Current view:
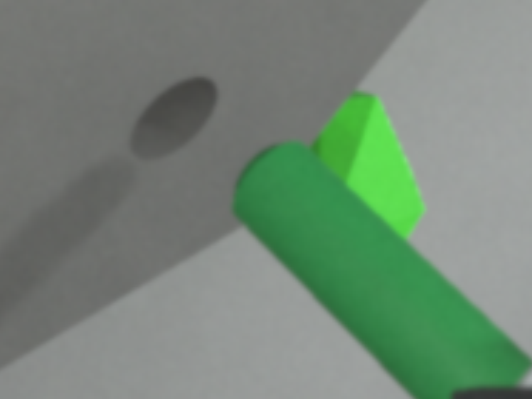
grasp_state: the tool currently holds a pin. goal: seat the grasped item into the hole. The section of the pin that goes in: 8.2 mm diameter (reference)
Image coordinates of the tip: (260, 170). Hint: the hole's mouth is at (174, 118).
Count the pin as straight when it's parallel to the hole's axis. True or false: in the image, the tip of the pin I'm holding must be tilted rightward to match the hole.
True
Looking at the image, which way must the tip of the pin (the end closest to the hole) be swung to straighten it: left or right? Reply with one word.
right
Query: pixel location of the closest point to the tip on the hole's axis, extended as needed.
(239, 189)
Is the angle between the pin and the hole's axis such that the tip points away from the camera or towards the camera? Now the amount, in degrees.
towards, 1°
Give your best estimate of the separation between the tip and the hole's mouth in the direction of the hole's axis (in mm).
9.9 mm
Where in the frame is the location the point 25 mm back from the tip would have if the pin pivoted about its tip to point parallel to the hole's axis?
(452, 374)
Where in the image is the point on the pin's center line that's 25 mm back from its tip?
(461, 367)
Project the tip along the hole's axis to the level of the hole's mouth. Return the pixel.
(195, 101)
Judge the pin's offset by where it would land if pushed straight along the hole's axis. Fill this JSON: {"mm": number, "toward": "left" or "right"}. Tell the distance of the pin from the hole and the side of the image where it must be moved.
{"mm": 2.3, "toward": "left"}
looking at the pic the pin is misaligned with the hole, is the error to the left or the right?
to the right
